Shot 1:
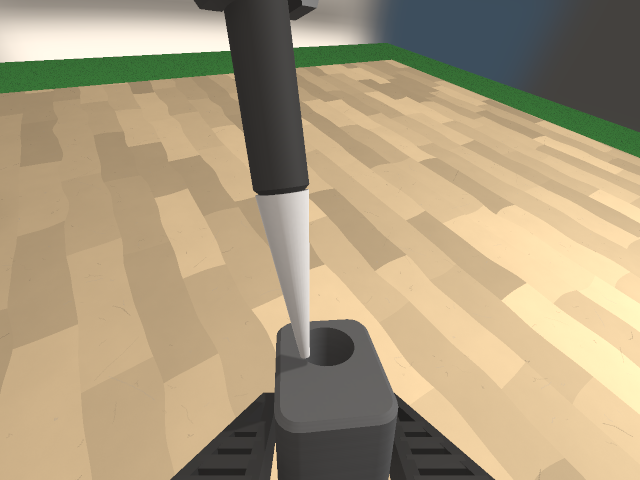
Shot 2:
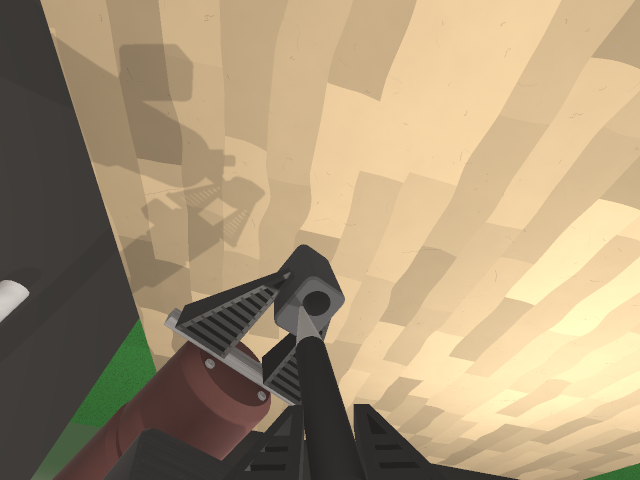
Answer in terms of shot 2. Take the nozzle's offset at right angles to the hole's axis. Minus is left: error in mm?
-7 mm

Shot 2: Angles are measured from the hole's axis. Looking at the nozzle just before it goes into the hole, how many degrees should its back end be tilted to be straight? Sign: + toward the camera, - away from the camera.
-9°

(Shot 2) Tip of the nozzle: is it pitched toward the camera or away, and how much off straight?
Away, 9°

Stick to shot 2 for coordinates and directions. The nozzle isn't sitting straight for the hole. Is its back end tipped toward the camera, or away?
Toward
